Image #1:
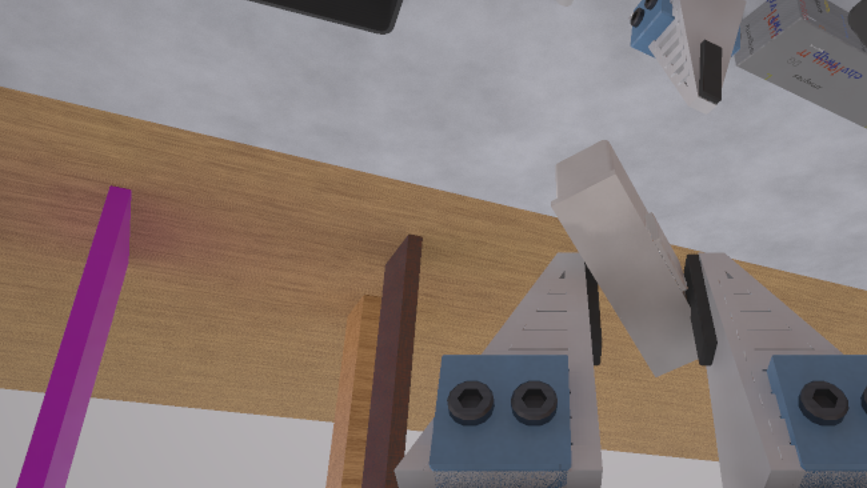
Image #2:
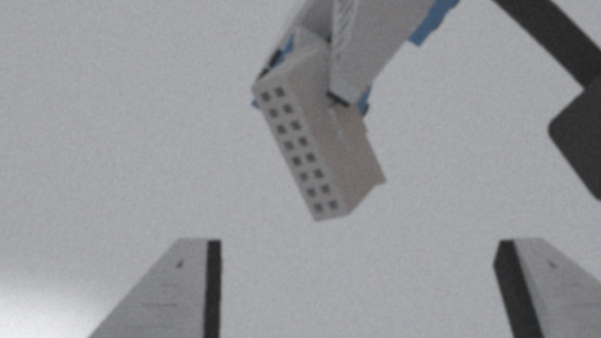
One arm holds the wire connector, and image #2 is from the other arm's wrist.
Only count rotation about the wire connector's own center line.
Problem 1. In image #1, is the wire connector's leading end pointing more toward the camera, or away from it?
Away

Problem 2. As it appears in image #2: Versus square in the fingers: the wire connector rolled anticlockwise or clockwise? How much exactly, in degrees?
Clockwise, 29°

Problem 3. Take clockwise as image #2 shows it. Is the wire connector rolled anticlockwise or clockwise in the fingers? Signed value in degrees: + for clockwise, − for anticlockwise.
+29
